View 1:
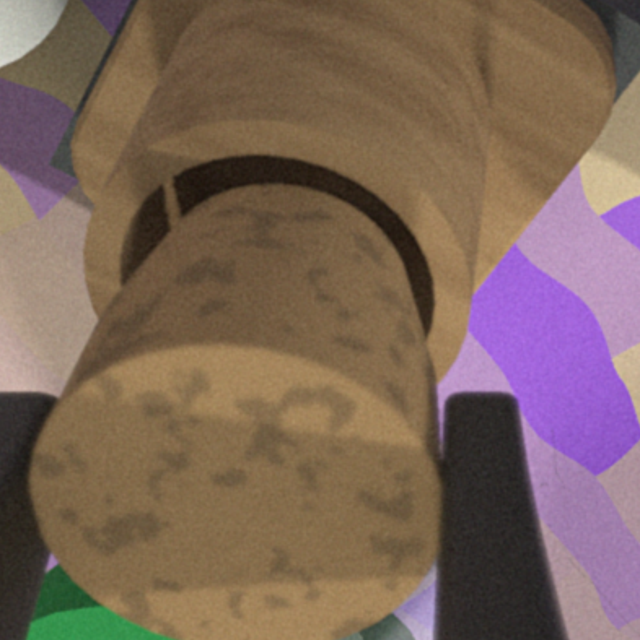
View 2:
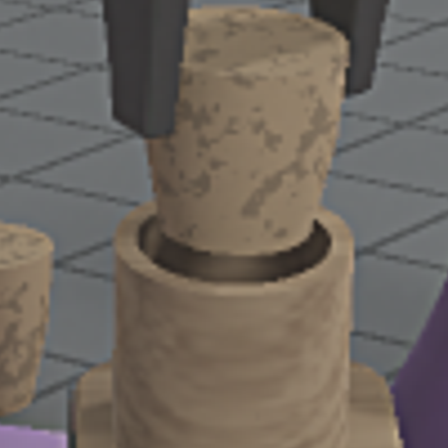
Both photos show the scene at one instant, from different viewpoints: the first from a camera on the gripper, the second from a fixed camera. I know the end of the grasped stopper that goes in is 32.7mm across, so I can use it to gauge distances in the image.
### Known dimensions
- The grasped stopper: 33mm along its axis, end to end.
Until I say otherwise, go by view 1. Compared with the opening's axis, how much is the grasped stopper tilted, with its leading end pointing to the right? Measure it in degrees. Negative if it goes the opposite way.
-3
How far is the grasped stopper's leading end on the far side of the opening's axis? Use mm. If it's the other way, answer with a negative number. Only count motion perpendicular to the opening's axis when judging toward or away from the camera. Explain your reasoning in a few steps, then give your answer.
View 1: leading end at (283, 295), opening at (277, 292)
View 2: leading end at (235, 224), opening at (233, 239)
Let g be the gap along the axis, d the offset away from view 1's camera, and s the offset to the right in view 1
s ≈ 0.6 mm
In view 1 it looks 0.1 mm out along the axis: 0.61 g + 0.8 d = 0.1
In view 2 it looks 2.6 mm out along the axis: 0.89 g - 0.43 d + 0.14 s = 2.6
Solving: g = 2.1 mm, d = -1.5 mm
Answer: -1.5
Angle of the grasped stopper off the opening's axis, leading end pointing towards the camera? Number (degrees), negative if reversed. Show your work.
Leading end at (283, 295)
30 mm back along its center line: (243, 487)
If it were straight, that would be at (224, 496)
The difference has a component of 13.0 px nearer to the camera
At about 8.19 px/mm, that's 13.0 / 8.19 = 1.6 mm
Its tail end leans asin(1.6 / 30) = 3° that way, so its leading end points further from the camera
Answer: -3
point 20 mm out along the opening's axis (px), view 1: (240, 416)
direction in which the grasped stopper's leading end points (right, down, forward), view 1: [0.00, -0.60, 0.80]
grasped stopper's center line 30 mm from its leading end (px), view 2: (243, 58)
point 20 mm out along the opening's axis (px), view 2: (236, 133)
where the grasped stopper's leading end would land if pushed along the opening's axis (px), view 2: (234, 235)
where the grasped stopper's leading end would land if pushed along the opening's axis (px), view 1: (286, 283)
